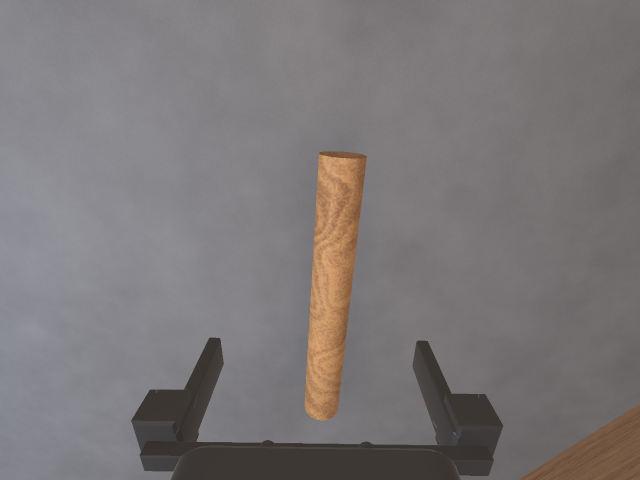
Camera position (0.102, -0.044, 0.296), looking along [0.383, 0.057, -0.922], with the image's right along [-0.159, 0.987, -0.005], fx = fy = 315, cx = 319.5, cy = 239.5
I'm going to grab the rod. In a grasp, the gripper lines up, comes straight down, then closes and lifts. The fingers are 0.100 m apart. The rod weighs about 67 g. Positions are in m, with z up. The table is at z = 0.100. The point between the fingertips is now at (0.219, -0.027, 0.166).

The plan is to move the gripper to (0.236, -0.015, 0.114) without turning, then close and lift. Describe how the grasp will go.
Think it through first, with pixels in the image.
Open fingertips: (260, 318) and (403, 320)
Their height above the table: 0.014 m
Way in: clear.
The fingers overlap it by 0.013 m from their tips.
Width at the pads: 0.026 m
Once gripped, the pads press on it about 10° from head-on.
Weight: about 67 g
Center of mass: (330, 301), 0.014 m horizontally from the middle of where it's gripped
The pads can hold that.
Answer: It's held firmly, and lifts cleanly.

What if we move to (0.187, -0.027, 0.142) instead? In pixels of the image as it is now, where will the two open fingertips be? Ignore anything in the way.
(237, 275) and (417, 278)

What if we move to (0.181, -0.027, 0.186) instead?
(212, 314) and (451, 318)

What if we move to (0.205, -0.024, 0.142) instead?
(239, 302) and (413, 305)

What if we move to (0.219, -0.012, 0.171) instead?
(248, 360) and (444, 363)

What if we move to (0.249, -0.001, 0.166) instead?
(266, 396) and (443, 399)

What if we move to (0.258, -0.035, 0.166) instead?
(205, 401) and (380, 403)
